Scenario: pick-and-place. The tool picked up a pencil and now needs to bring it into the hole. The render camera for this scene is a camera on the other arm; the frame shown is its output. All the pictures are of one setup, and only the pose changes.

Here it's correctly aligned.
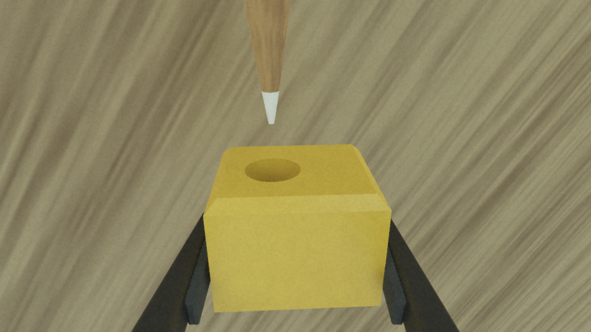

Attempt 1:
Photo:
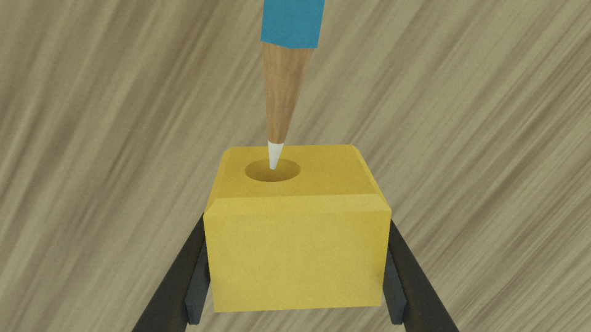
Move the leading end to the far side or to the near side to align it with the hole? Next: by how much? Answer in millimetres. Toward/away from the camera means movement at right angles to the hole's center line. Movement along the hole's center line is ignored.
0 mm

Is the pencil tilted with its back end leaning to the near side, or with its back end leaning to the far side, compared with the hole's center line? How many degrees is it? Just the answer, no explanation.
6° to the near side

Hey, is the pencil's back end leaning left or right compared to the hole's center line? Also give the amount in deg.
8° right
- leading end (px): (272, 167)
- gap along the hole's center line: 0 mm

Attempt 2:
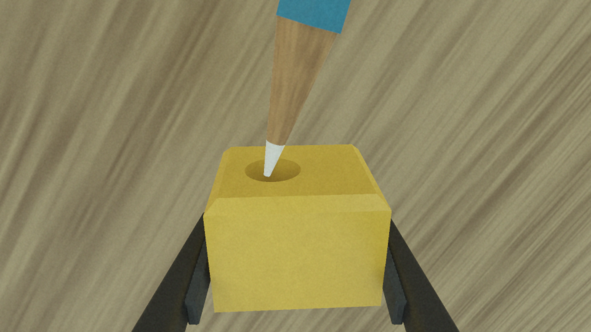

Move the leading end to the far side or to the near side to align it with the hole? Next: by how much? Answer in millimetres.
11 mm to the far side

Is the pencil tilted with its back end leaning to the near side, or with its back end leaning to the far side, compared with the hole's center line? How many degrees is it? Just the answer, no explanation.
0°

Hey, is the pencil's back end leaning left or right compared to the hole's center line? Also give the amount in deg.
16° right
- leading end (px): (266, 175)
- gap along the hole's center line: 4 mm

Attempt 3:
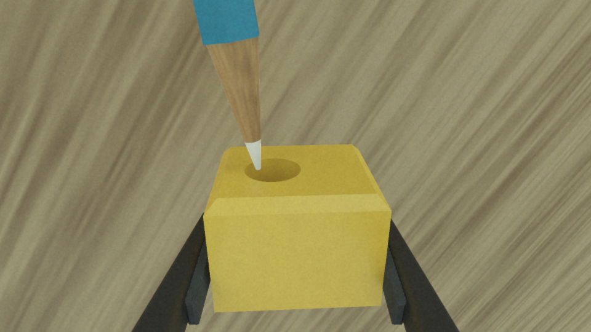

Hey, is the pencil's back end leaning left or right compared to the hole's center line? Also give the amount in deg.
8° left
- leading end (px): (258, 168)
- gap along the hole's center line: 0 mm

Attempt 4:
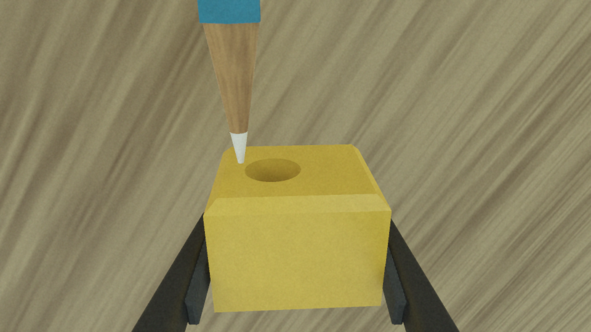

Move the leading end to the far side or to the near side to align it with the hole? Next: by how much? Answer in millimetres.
3 mm to the far side

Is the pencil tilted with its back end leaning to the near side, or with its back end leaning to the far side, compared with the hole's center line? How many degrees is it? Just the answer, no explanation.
0°

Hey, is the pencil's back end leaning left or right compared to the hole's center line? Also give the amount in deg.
0°
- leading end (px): (240, 162)
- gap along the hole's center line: 3 mm
